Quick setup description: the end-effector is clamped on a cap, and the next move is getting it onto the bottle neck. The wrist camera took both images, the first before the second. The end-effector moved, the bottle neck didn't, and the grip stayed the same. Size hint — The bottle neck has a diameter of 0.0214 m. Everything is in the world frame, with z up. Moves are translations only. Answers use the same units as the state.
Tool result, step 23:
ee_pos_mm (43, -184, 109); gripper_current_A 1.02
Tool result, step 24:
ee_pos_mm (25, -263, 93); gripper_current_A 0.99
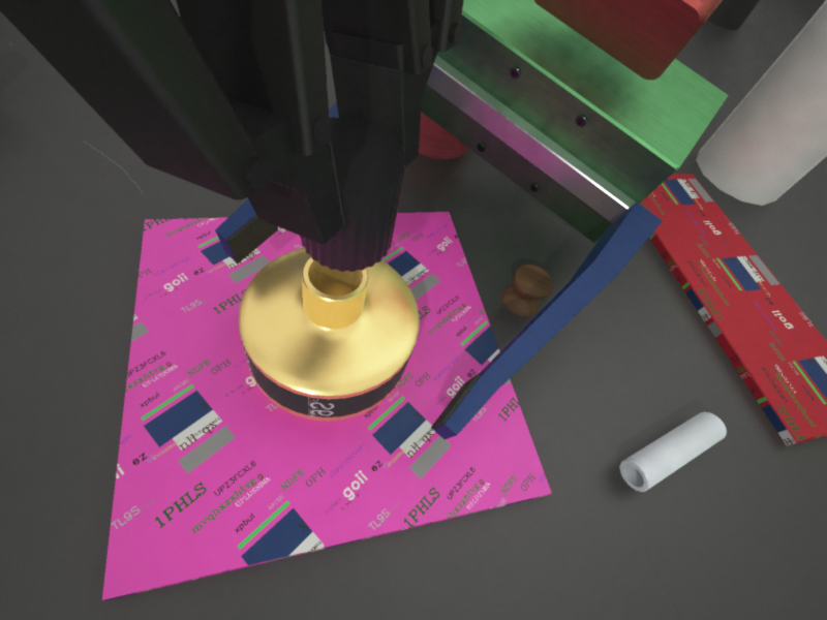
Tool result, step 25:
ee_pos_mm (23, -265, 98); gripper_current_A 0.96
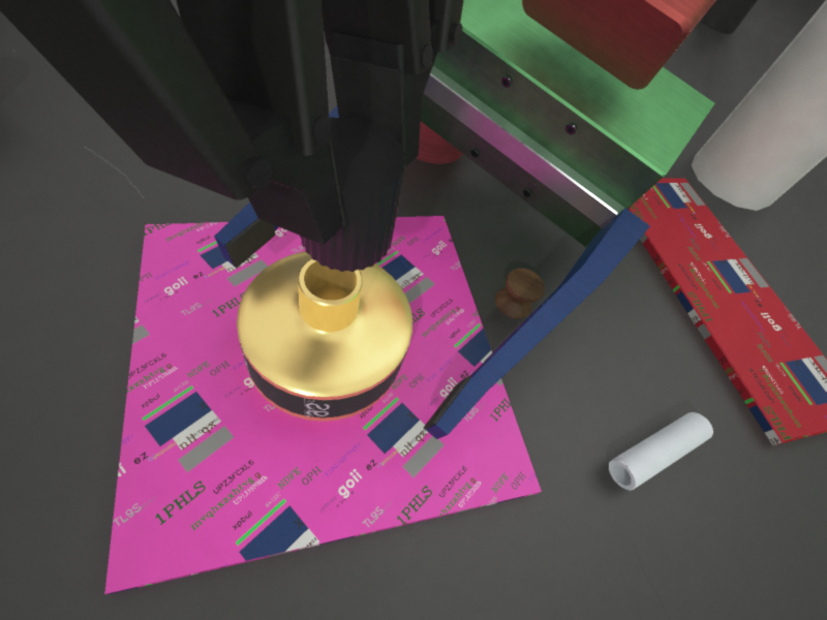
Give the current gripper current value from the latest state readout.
0.96 A

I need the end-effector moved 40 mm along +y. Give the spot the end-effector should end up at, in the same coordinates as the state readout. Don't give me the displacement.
(23, -225, 98)

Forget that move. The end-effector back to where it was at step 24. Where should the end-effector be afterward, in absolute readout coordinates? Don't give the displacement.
(25, -263, 93)
